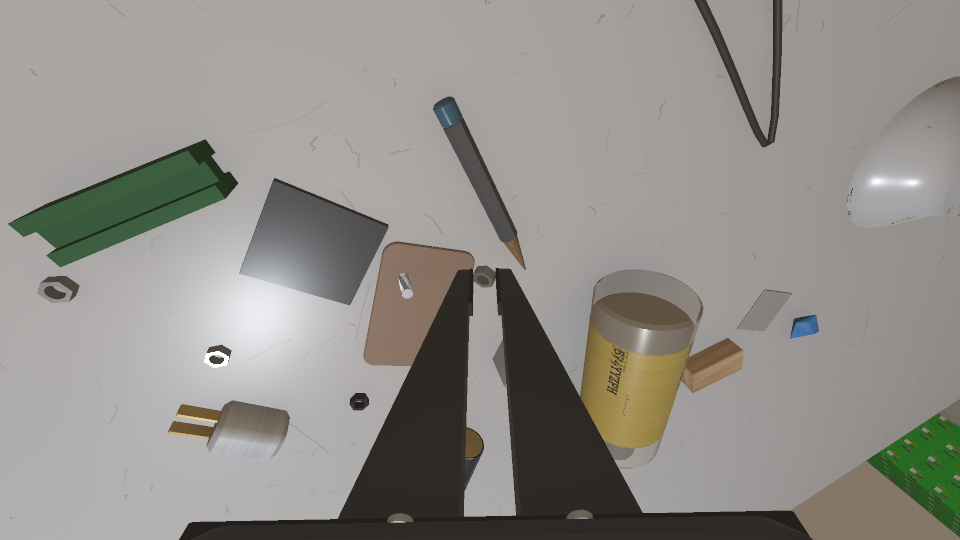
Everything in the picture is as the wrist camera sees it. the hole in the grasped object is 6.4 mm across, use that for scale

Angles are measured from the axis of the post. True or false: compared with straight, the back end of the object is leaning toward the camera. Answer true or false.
false
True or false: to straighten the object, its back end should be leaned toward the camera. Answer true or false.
true
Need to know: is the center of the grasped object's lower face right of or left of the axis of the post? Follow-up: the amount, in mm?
38.8 mm right
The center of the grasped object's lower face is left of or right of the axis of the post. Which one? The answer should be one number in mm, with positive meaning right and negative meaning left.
38.8
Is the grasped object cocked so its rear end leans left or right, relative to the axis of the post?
Left
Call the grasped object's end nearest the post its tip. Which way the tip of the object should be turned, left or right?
It should be turned to the left.
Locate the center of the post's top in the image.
(407, 293)
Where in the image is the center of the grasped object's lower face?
(486, 272)
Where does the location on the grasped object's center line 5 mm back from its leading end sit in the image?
(482, 280)
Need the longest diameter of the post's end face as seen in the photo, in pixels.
12
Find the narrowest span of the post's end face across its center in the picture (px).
10
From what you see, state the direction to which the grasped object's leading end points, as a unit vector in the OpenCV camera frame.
[0.36, -0.70, 0.62]
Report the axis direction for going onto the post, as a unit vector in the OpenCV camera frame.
[-0.27, -0.50, 0.82]
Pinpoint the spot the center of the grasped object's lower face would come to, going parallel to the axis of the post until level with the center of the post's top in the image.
(483, 266)
